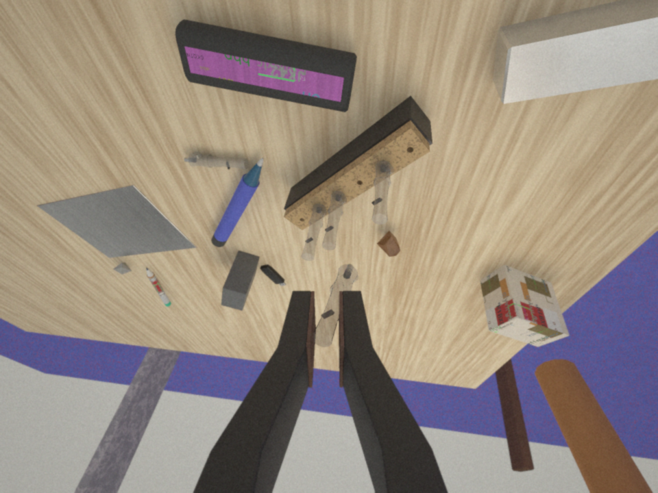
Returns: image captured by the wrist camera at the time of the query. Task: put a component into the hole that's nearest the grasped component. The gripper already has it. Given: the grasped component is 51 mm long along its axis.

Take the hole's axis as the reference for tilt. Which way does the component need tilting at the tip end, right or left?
Left
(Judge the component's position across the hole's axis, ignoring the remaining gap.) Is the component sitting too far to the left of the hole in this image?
No
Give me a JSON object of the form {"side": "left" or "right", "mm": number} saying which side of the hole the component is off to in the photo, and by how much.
{"side": "right", "mm": 1}
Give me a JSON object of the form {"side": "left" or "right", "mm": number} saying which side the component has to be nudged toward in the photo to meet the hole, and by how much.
{"side": "left", "mm": 1}
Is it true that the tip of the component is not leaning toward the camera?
Yes
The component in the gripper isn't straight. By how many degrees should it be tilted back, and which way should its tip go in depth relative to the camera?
18°, tip toward the camera
